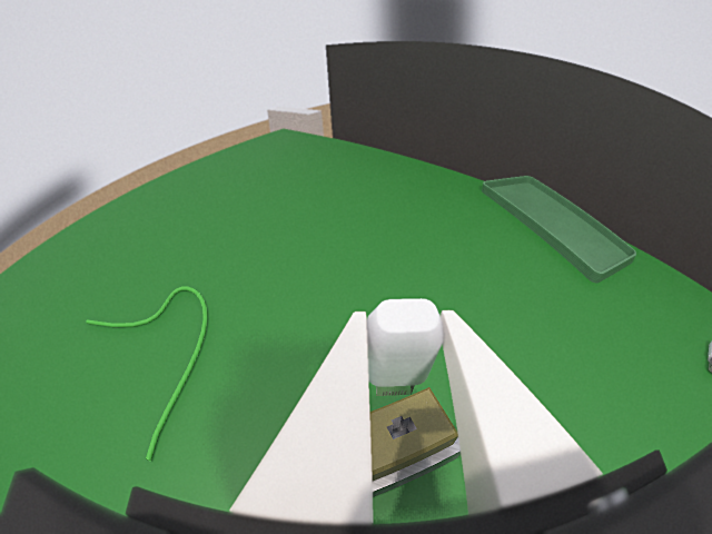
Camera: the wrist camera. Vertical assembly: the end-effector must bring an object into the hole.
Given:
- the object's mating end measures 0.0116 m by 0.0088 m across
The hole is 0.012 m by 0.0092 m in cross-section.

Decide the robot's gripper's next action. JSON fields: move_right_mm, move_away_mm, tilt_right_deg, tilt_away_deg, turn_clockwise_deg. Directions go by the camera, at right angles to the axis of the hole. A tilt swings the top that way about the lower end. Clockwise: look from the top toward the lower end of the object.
{"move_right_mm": 5.9, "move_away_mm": 2.3, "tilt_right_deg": -3, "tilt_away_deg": 7, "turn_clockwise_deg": -22}
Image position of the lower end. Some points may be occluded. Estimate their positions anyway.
(393, 386)
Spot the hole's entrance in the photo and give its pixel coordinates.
(401, 428)
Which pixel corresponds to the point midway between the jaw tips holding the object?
(403, 317)
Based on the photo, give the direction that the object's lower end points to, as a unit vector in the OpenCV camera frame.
[0.03, 0.68, 0.73]
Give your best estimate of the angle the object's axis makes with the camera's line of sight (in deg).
21 deg
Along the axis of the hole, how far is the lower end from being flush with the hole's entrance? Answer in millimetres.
43.6 mm
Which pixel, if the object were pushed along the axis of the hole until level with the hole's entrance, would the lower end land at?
(388, 430)
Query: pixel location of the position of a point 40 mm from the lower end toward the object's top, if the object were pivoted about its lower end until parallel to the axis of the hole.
(400, 305)
